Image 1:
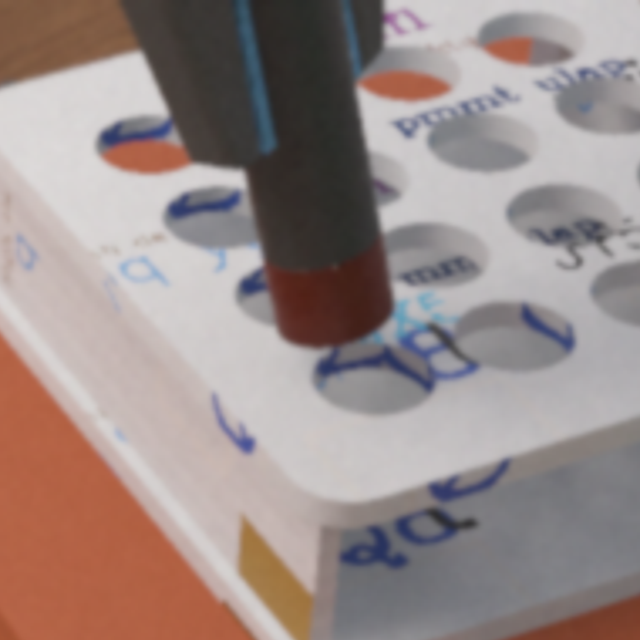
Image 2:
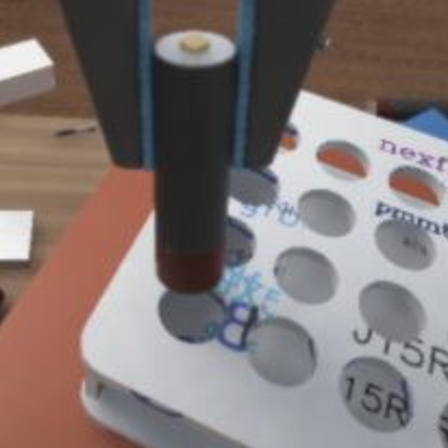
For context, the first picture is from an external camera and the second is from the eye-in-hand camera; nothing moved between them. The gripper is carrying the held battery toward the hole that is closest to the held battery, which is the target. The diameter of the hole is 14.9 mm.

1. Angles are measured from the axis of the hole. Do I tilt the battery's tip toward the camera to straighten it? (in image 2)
No.
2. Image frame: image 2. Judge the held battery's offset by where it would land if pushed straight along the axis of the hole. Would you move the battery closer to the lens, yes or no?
Yes
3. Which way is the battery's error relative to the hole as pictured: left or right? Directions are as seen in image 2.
Left
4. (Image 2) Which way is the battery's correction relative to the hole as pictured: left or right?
Right
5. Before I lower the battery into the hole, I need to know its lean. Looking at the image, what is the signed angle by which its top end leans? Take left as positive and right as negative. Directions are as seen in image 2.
8.5°
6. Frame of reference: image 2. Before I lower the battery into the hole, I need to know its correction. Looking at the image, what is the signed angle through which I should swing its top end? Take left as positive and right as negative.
-8.5°
